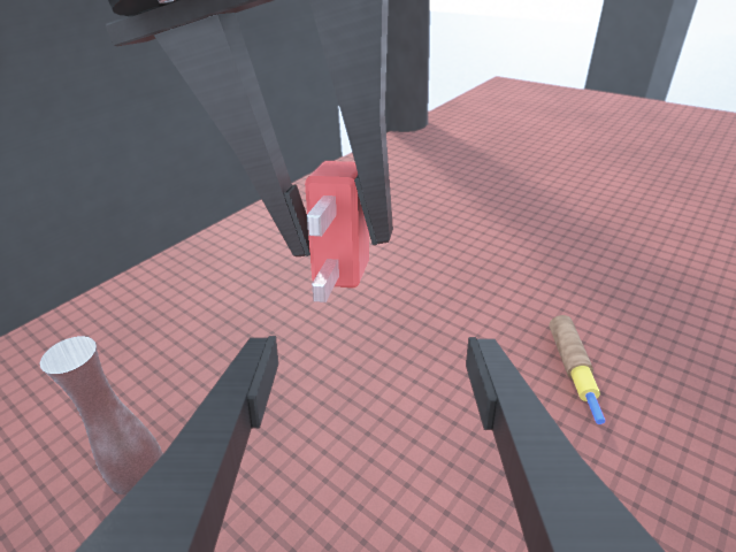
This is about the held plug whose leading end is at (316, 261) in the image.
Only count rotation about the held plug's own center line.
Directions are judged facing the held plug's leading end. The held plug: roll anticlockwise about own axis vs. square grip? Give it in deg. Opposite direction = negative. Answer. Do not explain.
-14

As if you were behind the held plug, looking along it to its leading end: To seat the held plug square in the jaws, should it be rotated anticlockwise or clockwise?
clockwise
